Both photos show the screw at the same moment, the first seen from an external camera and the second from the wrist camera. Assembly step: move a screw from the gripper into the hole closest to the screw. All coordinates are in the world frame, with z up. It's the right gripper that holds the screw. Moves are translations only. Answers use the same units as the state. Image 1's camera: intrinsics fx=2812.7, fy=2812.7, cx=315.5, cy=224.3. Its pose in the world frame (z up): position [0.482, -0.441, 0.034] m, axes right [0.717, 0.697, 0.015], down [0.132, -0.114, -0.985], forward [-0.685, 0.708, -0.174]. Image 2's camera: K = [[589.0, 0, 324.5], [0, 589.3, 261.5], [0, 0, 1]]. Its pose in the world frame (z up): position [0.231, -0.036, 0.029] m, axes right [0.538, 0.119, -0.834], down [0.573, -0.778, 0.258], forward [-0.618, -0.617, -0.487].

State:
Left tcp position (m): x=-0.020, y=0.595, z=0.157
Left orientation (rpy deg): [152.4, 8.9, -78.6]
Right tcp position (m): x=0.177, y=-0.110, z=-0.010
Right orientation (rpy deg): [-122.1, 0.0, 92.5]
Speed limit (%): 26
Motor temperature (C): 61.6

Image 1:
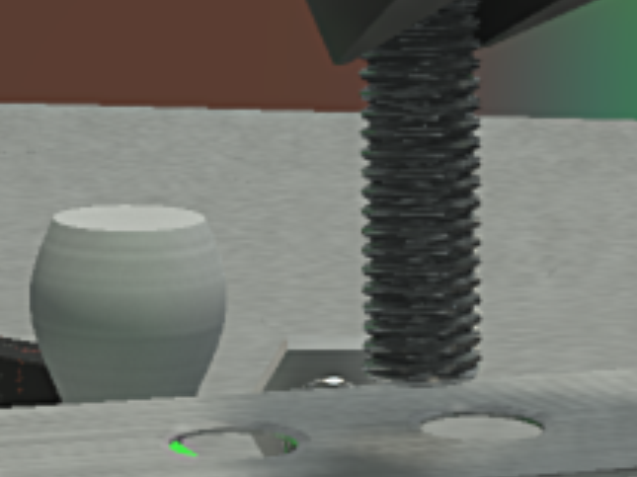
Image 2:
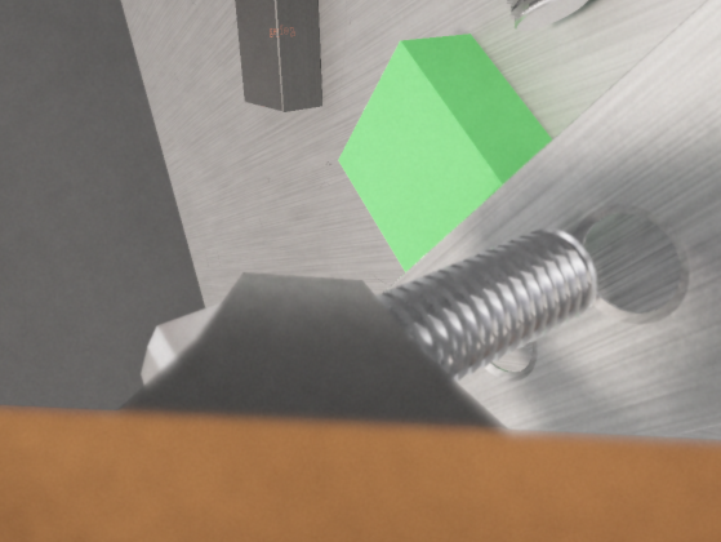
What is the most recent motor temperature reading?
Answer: 61.6 C

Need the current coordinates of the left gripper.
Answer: x=-0.020, y=0.595, z=0.157
